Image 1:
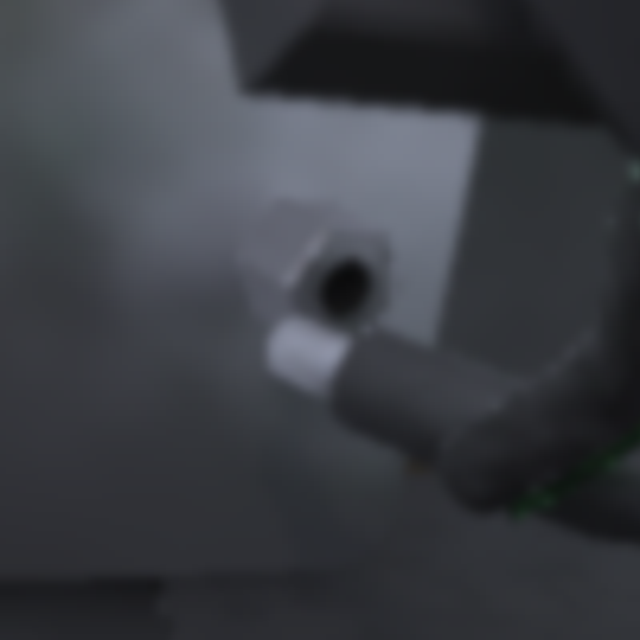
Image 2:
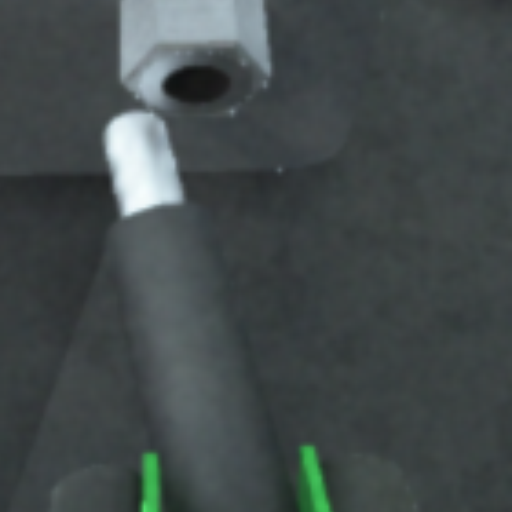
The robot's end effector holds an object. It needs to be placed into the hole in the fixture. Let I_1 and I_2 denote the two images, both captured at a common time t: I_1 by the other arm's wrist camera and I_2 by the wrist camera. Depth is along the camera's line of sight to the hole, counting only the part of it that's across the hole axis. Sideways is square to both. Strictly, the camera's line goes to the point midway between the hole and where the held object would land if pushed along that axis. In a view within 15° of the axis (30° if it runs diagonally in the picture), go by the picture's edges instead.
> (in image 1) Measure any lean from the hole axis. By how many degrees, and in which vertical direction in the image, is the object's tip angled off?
7° down

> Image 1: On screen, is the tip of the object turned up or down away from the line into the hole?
down

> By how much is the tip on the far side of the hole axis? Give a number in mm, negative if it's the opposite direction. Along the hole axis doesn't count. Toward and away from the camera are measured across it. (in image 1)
-3

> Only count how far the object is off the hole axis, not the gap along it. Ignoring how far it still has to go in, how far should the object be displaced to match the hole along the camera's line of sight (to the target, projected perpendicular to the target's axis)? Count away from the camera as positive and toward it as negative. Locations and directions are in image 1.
+3 mm

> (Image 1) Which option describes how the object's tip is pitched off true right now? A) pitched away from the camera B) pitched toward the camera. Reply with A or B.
B

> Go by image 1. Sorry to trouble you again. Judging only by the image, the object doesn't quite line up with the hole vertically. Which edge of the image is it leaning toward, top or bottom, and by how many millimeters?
Bottom, 7 mm
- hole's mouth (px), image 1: (345, 287)
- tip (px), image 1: (284, 344)
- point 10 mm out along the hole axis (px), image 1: (405, 321)
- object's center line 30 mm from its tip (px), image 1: (533, 449)
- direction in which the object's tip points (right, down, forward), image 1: [-0.53, -0.15, 0.83]
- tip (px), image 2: (132, 124)
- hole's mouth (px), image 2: (196, 84)
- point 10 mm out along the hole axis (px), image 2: (201, 189)
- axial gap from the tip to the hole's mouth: 1 mm
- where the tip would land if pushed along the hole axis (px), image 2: (132, 119)
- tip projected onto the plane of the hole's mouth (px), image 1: (281, 342)
